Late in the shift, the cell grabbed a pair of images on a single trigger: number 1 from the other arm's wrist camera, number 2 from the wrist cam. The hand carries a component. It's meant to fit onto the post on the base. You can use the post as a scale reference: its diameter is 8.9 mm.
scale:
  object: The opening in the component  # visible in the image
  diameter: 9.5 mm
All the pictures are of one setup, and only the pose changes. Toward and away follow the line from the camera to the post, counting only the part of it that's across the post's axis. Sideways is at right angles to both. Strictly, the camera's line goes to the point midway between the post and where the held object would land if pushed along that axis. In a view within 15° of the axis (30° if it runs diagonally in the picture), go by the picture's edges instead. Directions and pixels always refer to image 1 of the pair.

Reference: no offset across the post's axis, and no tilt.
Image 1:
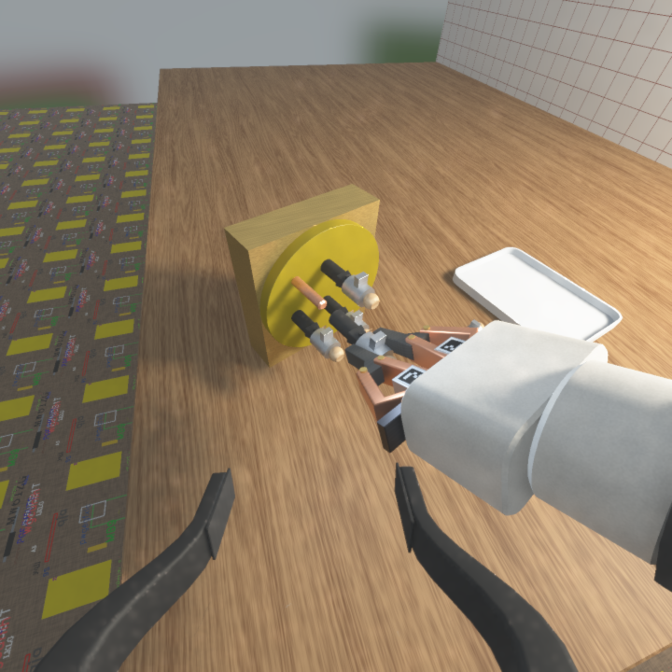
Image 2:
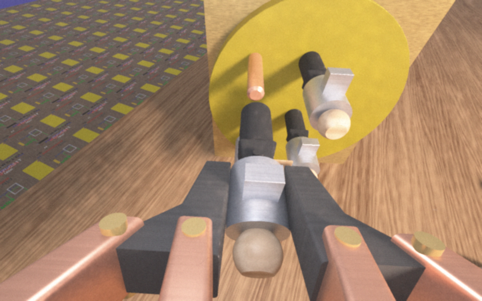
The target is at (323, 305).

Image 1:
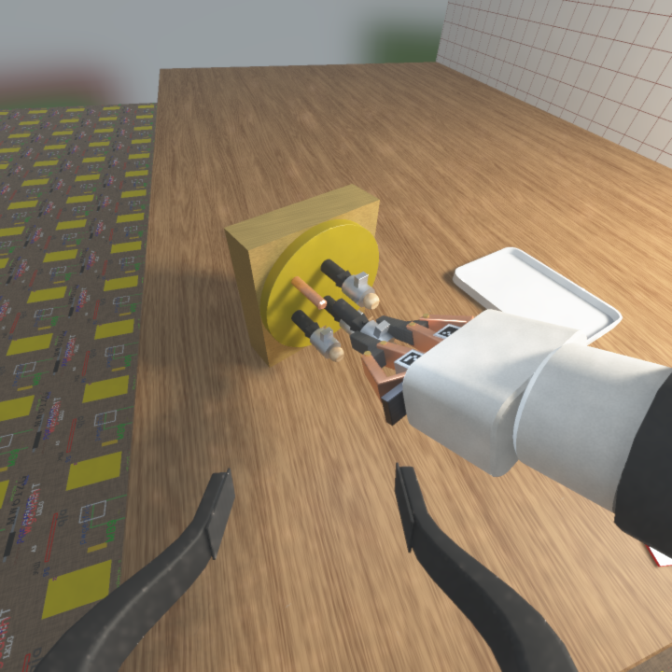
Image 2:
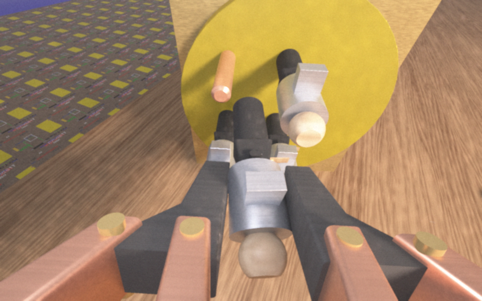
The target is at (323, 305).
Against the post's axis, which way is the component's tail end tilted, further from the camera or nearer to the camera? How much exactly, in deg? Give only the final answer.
Further, 8.5 deg
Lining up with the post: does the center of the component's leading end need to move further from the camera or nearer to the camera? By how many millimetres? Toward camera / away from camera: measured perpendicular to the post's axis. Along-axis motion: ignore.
Nearer, 10.0 mm
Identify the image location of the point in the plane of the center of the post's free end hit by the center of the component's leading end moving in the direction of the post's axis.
(335, 303)
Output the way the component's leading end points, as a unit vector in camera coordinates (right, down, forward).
[-0.69, -0.62, 0.36]

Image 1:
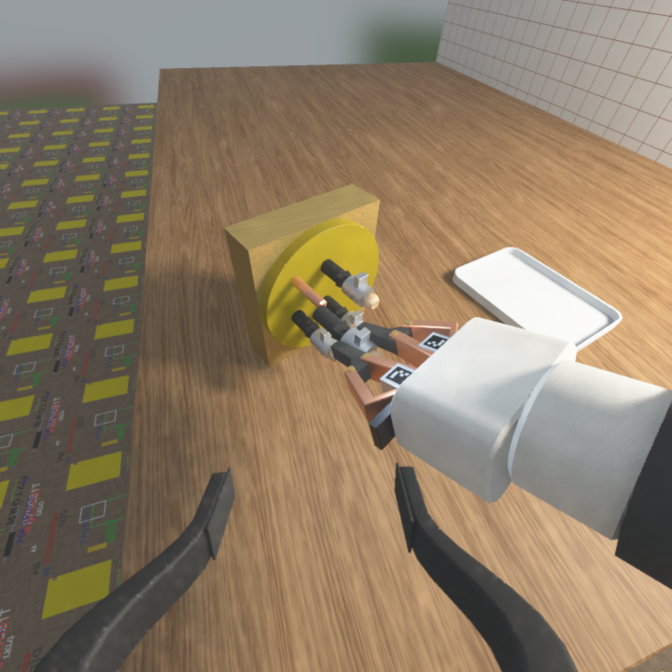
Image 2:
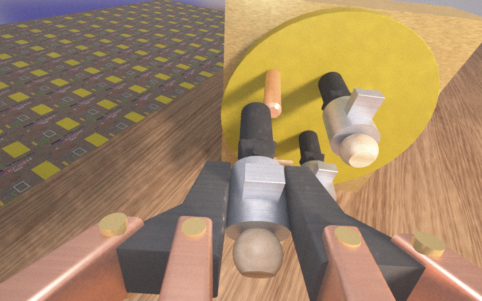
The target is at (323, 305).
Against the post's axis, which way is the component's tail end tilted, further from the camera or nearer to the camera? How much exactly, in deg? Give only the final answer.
Further, 6.4 deg
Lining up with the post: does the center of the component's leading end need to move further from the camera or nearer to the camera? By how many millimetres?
Further, 4.0 mm
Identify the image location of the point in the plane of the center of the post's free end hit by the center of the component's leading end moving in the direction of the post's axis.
(316, 309)
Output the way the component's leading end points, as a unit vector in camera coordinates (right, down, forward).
[-0.69, -0.60, 0.40]

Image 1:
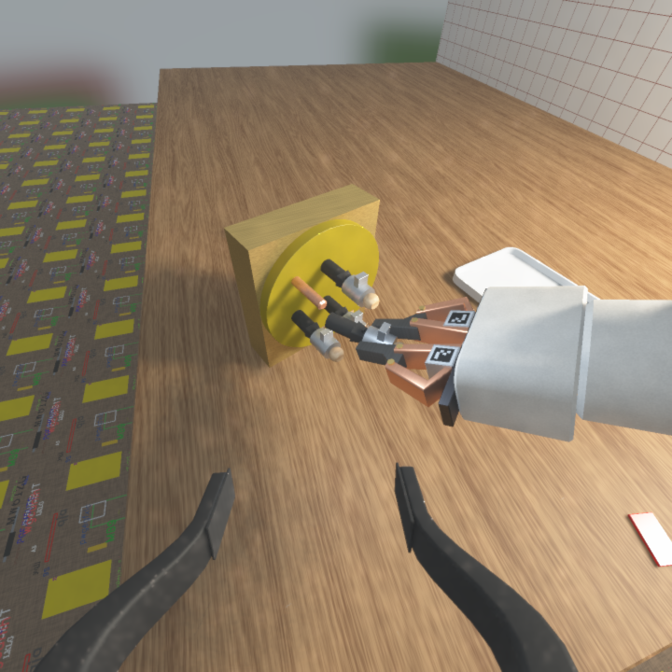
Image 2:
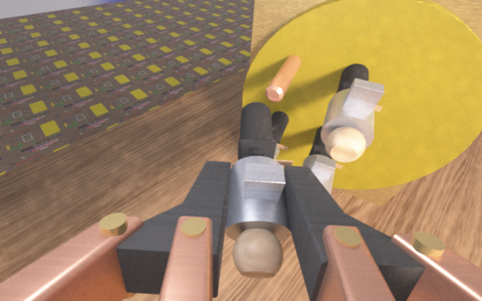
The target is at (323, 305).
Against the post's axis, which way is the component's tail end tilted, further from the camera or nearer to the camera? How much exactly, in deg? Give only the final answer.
Further, 12.8 deg
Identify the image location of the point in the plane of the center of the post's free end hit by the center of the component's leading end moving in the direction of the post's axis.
(319, 311)
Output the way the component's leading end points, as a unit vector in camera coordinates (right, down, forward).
[-0.87, -0.40, 0.29]

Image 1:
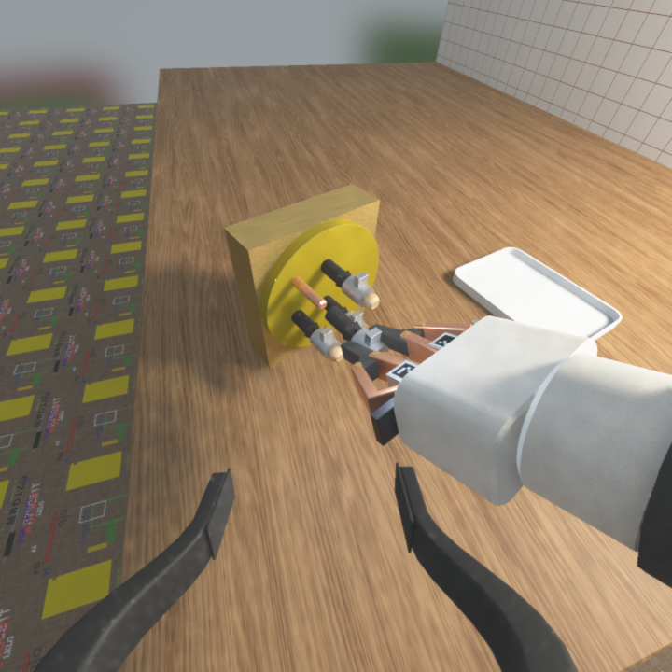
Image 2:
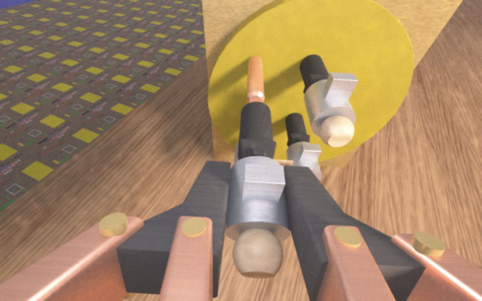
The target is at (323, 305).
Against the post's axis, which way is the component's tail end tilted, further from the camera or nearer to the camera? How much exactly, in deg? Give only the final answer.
Further, 0.4 deg
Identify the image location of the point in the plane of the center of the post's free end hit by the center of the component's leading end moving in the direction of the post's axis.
(323, 305)
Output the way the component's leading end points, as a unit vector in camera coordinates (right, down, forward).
[-0.63, -0.60, 0.49]

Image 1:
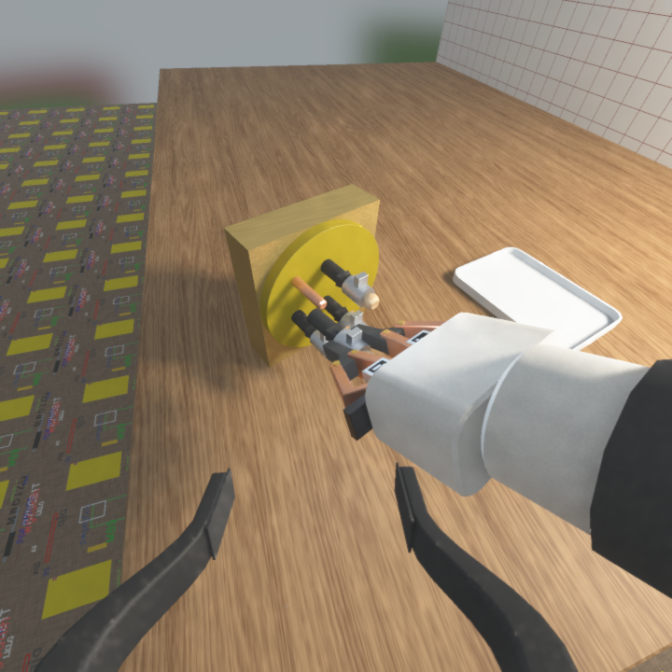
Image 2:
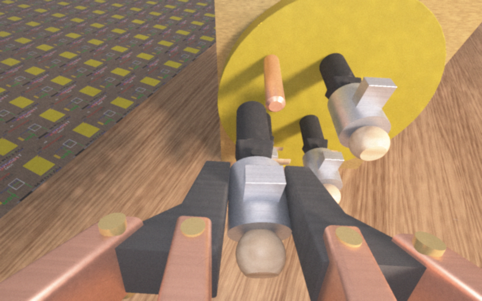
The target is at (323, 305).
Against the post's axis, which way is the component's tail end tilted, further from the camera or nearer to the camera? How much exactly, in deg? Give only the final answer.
Further, 0.6 deg
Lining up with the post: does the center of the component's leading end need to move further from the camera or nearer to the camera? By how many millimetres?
Further, 2.1 mm
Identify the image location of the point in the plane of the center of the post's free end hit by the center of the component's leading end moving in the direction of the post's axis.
(313, 315)
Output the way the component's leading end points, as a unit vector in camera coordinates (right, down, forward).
[-0.67, -0.56, 0.49]
